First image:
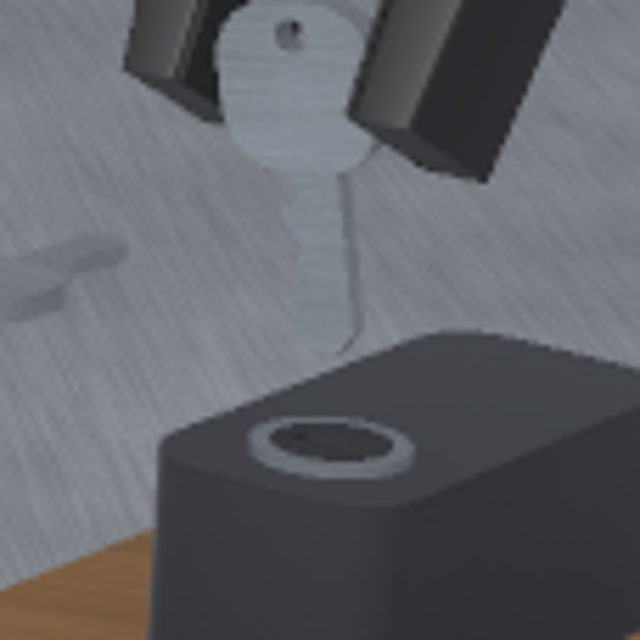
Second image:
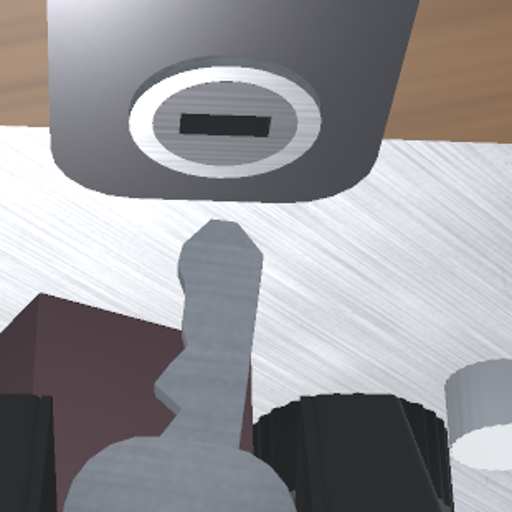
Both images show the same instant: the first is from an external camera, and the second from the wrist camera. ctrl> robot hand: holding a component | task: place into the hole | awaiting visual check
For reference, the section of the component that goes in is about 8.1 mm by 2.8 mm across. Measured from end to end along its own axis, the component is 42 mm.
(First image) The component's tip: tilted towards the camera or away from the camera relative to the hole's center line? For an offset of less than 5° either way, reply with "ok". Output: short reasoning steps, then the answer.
If it were straight, the component would be seen about 73° from end-on
It's seen about 73° from end-on
Its tail end leans 73 - 73 = 0°
Answer: ok

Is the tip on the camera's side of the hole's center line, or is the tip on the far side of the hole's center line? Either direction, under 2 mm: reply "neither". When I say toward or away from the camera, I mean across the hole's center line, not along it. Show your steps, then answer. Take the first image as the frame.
The first image: tip at (329, 354), hole at (331, 441)
The second image: tip at (223, 227), hole at (225, 124)
Let g be the gap along the axis, d the offset away from the first image's camera, and s the offset to the right in the first image
s ≈ -0.8 mm
In the first image it looks 9.9 mm out along the axis: 0.95 g + 0.31 d = 9.9
In the second image it looks 9.6 mm out along the axis: 0.81 g - 0.52 d - 0.26 s = 9.6
Solving: g = 10.8 mm, d = -1.2 mm
Answer: neither

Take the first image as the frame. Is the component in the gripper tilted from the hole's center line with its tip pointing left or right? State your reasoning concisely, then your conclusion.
Tip at (329, 354)
30 mm back along its center line: (305, 99)
If it were straight, that would be at (346, 99)
The difference has a component of 41.0 px left
At about 9.06 px/mm, that's 41.0 / 9.06 = 4.5 mm
Its tail end leans asin(4.5 / 30) = 9° that way, so its tip points right
Answer: right

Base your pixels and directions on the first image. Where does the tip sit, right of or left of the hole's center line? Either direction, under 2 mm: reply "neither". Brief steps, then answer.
Tip at (329, 354), hole at (331, 441)
Gap along the axis ≈ 10.8 mm
Pushed straight in, it lands at (323, 444)
Its miss has a component of 7.3 px left
Scale that way ≈ 8.94 px/mm
Offset = 7.3 / 8.94 = 0.8 mm
Answer: neither
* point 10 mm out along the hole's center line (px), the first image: (337, 358)
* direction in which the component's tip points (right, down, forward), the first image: [0.12, 0.97, 0.21]
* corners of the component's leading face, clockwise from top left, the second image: (211, 218), (237, 222), (236, 236), (210, 232)
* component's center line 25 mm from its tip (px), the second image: (187, 481)
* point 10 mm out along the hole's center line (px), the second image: (226, 212)
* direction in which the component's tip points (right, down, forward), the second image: [0.14, -0.86, 0.49]
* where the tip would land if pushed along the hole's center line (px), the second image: (222, 133)
